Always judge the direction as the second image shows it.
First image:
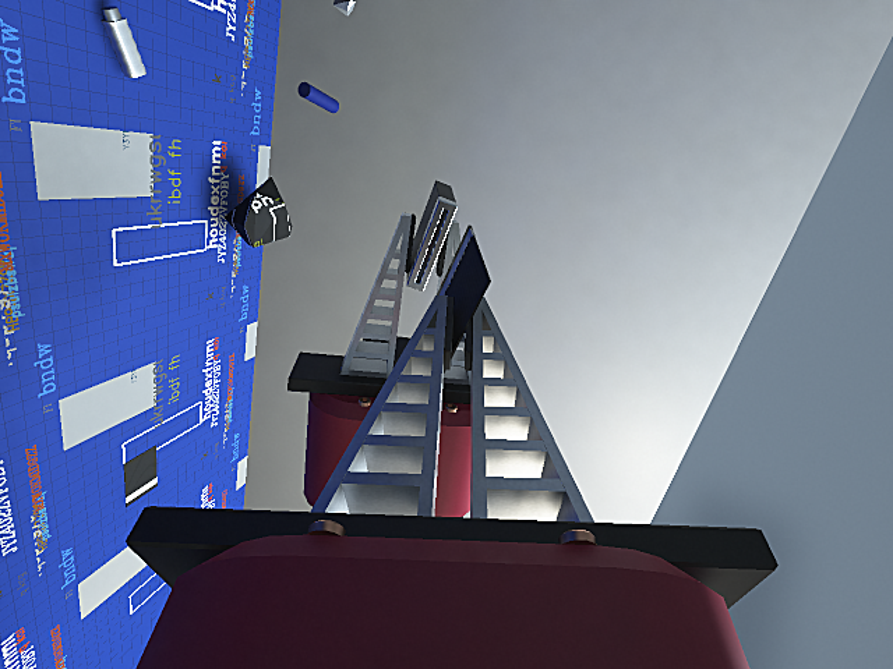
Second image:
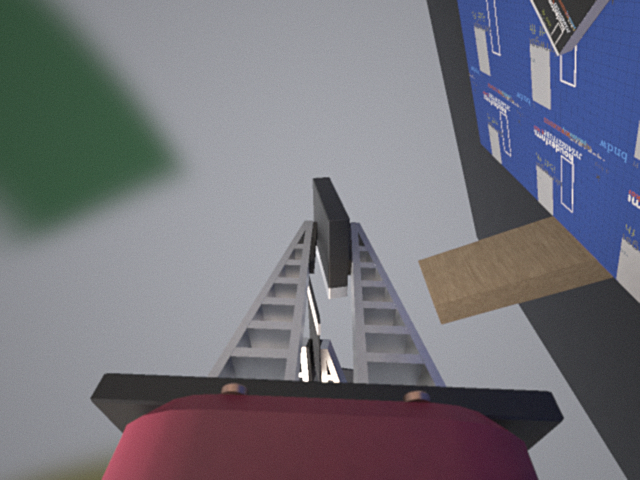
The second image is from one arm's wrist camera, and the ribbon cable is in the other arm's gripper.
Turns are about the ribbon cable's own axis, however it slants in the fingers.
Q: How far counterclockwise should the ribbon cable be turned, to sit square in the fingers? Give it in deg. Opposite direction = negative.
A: -22.2
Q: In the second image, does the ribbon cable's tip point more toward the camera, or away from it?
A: Toward
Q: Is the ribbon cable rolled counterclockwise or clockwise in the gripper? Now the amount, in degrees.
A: Counterclockwise, 22.2 degrees
